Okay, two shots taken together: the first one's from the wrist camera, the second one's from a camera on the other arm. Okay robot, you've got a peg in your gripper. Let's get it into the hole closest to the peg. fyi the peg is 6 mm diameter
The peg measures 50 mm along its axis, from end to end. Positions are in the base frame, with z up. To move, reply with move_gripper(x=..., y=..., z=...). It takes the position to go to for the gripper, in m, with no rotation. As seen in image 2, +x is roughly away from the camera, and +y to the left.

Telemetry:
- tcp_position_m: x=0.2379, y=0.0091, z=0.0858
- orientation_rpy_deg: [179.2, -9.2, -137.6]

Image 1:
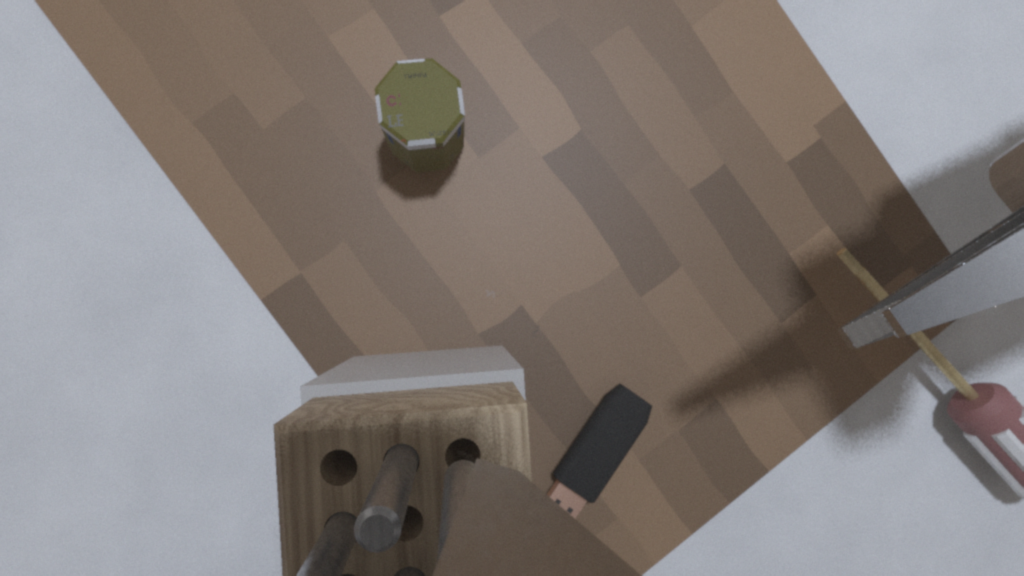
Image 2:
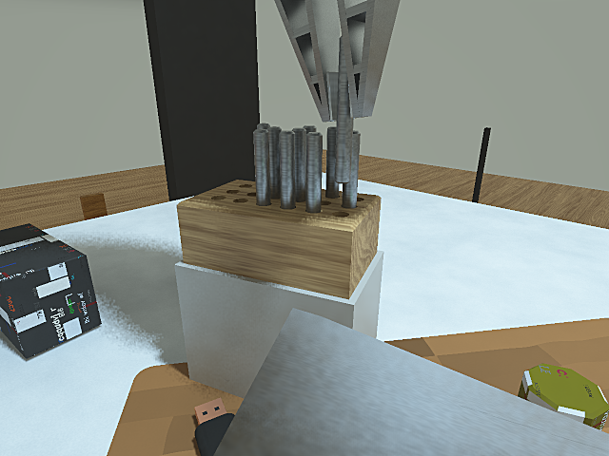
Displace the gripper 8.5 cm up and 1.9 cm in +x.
move_gripper(x=0.2569, y=0.0091, z=0.1708)
